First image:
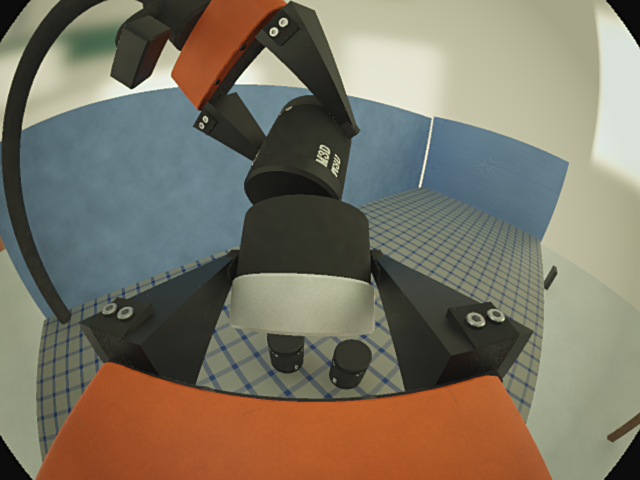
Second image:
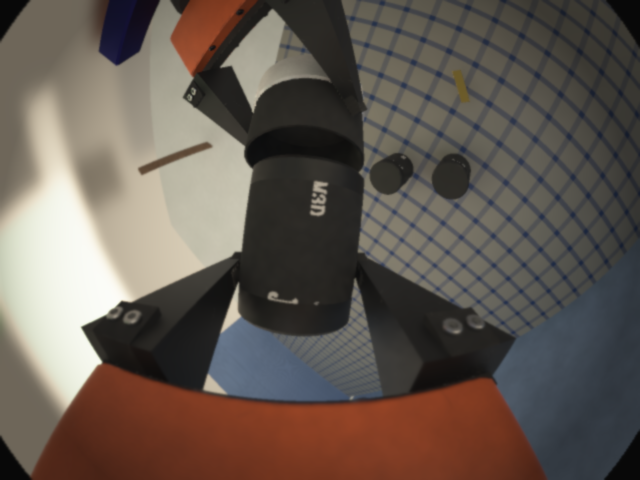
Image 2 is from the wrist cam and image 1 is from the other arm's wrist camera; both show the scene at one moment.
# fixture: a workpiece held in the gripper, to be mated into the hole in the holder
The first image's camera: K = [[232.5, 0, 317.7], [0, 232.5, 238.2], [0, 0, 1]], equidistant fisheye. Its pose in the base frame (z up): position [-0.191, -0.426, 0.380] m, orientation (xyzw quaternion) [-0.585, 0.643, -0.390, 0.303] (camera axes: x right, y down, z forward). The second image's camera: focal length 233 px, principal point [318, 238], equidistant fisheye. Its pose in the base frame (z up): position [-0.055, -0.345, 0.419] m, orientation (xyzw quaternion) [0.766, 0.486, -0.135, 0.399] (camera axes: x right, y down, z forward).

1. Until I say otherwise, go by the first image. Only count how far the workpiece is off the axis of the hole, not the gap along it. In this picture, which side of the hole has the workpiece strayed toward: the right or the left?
It has strayed toward the left.
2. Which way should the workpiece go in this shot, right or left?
It should go right.
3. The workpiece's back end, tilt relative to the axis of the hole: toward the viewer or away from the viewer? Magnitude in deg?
4.1° away
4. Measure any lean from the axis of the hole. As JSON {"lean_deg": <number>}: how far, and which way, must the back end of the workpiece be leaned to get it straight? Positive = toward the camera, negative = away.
{"lean_deg": 4.1}
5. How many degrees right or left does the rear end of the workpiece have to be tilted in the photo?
10.0° left.
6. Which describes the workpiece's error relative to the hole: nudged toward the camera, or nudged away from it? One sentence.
It's nudged toward the camera.
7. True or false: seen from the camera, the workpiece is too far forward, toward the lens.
True
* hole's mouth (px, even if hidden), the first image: [306, 226]
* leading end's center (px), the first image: [289, 202]
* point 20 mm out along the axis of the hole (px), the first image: [308, 196]
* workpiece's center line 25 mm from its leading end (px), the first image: [299, 171]
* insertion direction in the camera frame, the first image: [-0.03, 0.94, -0.35]
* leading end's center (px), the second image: [308, 173]
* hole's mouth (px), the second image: [303, 162]
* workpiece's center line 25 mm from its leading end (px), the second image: [303, 220]
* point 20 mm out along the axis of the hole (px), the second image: [300, 193]
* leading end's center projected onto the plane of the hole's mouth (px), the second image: [310, 153]
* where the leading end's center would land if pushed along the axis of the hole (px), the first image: [287, 222]
